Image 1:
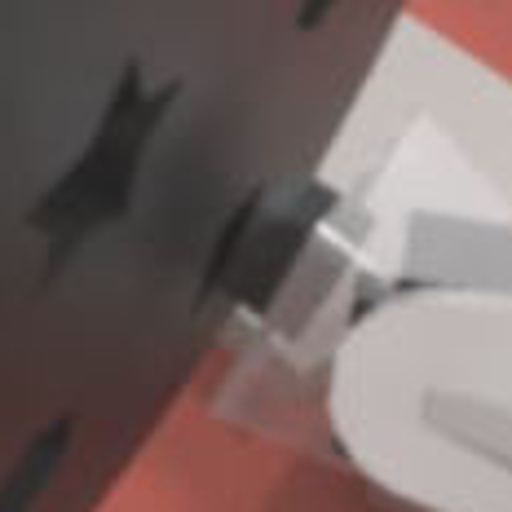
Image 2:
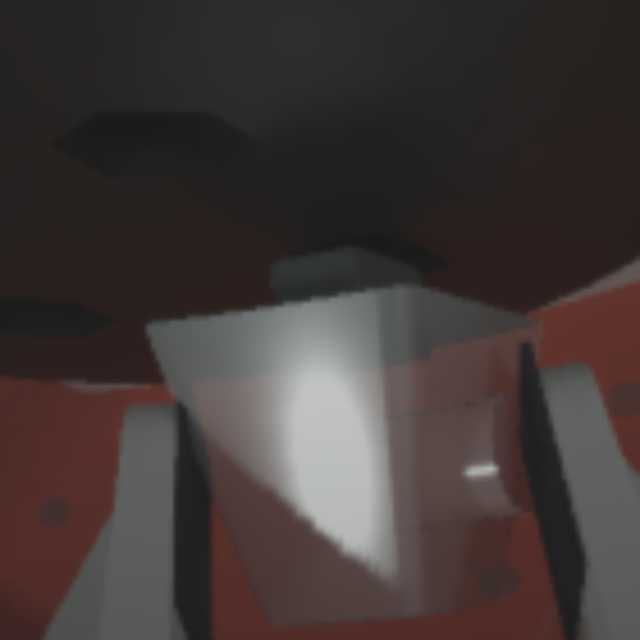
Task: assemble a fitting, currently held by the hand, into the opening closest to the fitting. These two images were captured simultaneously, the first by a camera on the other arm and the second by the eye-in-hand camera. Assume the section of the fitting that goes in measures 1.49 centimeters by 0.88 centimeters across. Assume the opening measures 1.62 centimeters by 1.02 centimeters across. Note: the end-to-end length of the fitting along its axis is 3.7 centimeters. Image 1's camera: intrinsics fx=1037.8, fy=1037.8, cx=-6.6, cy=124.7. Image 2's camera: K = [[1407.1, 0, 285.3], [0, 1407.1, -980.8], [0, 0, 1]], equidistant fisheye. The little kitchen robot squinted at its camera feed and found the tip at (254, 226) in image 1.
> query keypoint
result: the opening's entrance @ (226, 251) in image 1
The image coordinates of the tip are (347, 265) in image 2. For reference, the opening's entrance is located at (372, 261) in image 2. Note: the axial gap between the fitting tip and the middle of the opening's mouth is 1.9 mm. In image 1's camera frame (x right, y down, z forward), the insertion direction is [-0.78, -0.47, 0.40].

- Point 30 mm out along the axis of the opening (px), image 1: (480, 404)
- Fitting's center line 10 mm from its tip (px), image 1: (333, 281)
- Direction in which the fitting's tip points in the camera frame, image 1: [-0.75, -0.54, 0.38]
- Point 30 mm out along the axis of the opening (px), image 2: (407, 529)
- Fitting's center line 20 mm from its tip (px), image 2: (368, 451)
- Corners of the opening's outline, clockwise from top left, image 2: (287, 253), (384, 231), (452, 266), (361, 288)
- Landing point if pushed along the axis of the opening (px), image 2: (345, 249)
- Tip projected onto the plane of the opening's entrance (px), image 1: (239, 218)
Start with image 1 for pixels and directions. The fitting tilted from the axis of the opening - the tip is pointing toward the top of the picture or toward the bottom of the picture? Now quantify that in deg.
4° up
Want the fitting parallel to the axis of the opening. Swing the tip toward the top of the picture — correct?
No
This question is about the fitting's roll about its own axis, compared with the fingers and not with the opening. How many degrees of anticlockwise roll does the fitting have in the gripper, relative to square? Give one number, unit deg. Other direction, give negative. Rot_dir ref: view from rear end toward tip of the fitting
25
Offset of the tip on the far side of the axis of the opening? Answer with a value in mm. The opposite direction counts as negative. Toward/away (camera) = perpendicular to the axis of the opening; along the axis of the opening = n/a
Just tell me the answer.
-4.1
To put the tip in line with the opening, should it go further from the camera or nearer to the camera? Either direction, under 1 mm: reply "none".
Further
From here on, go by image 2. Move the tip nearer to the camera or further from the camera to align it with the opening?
Further
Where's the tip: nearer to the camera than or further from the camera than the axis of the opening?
Nearer
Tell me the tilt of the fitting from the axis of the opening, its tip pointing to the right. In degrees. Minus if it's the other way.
0
